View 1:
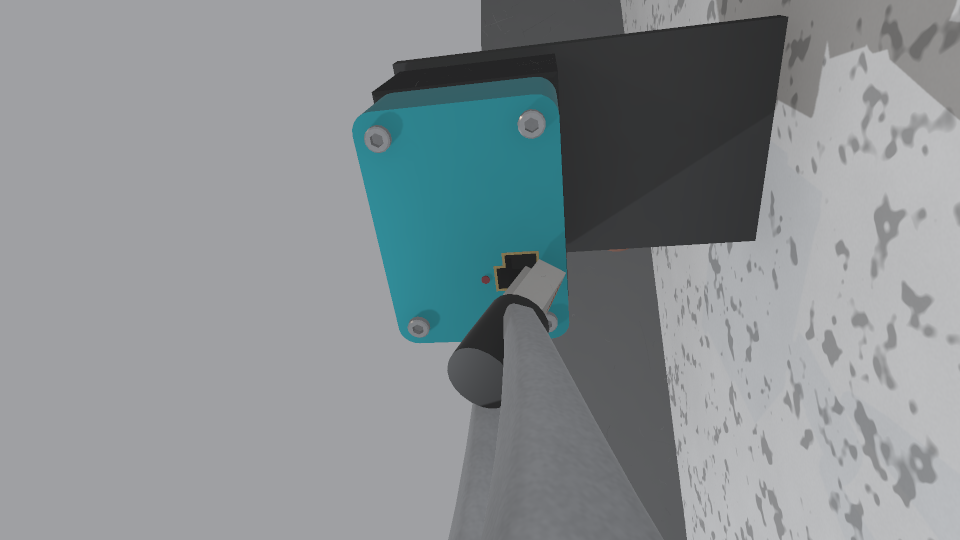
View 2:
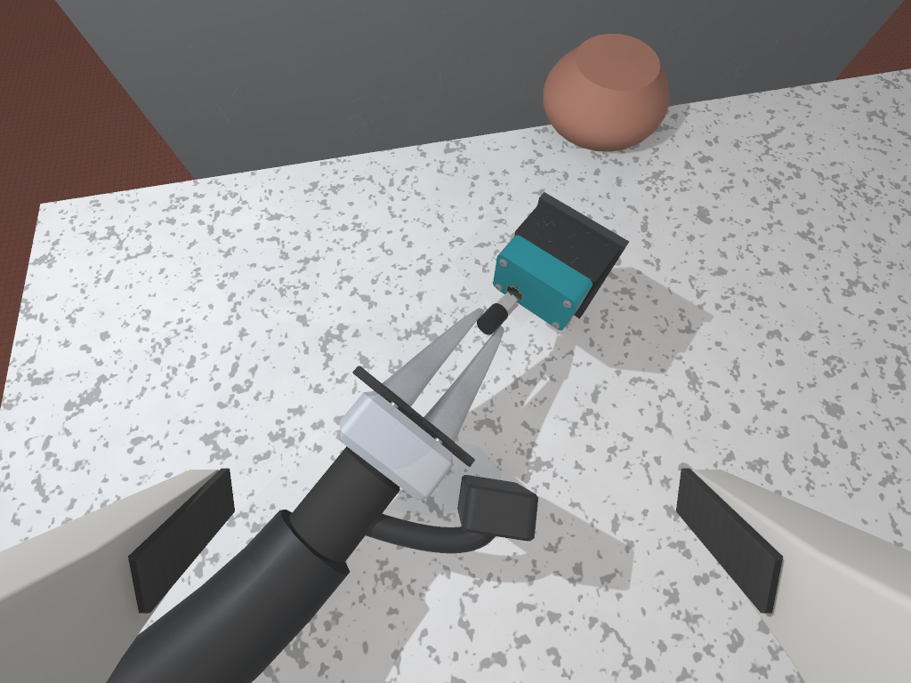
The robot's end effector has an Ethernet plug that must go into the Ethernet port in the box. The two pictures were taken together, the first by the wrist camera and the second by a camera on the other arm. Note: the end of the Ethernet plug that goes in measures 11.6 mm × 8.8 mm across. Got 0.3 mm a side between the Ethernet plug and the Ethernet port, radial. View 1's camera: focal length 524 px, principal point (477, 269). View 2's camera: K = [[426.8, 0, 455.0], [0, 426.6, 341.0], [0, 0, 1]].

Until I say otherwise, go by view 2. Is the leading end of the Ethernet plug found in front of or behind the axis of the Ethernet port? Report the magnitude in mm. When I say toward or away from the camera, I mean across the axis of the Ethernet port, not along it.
4.9 mm behind
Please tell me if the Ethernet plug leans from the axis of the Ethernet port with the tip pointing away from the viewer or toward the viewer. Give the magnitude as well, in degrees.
20° away
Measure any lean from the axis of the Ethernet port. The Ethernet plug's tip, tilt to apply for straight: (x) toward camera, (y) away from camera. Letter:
x
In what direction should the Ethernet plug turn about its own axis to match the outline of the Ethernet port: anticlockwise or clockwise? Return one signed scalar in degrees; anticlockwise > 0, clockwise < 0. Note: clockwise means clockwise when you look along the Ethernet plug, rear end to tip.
24
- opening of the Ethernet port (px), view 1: (522, 277)
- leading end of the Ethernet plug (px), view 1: (544, 284)
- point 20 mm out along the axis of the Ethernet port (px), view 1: (519, 328)
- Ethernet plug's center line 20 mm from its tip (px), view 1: (509, 335)
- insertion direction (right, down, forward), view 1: [0.10, -0.49, 0.86]
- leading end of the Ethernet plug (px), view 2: (510, 300)
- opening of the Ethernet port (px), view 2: (514, 292)
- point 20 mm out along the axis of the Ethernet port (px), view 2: (497, 313)
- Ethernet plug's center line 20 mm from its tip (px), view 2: (495, 315)
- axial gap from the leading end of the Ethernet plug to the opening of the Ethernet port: 3.9 mm
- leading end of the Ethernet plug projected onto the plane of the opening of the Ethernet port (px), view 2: (513, 296)
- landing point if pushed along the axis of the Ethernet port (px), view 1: (544, 276)
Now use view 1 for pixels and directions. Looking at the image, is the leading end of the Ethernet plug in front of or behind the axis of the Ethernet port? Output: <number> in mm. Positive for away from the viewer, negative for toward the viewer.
-0.5
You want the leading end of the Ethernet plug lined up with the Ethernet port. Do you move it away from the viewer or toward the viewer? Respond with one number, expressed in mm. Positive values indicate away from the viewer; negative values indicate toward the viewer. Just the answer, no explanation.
0.5
